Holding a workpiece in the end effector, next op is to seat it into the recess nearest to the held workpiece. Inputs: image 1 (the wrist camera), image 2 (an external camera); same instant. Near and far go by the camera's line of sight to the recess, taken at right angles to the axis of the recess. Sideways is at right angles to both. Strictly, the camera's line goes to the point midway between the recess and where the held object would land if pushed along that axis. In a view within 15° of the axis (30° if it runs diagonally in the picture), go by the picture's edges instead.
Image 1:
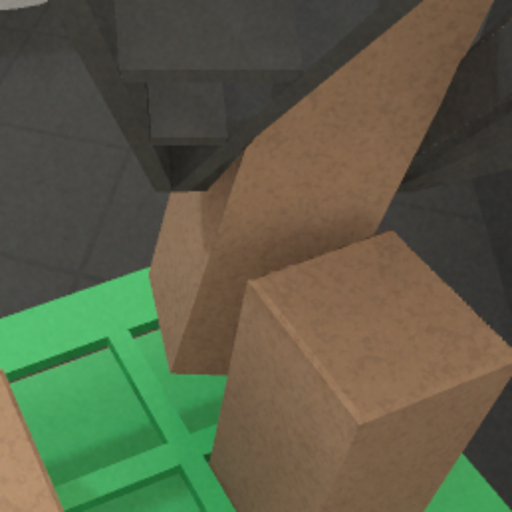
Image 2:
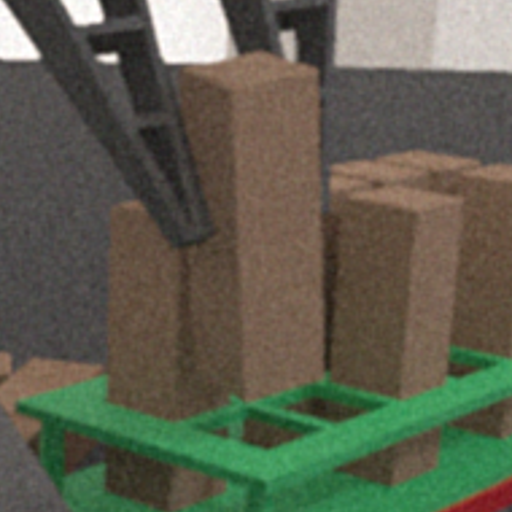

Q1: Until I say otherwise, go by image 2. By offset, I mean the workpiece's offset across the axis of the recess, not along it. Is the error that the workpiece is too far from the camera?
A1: Yes

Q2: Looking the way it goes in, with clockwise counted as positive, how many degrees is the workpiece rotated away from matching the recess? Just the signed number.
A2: +19

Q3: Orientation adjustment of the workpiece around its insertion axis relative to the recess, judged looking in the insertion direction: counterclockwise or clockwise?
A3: counterclockwise

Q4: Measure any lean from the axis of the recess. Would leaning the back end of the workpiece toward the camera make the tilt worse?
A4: Yes

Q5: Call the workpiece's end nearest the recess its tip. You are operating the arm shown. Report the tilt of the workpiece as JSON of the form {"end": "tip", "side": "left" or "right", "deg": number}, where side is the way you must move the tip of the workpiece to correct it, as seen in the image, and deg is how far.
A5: {"end": "tip", "side": "left", "deg": 5}
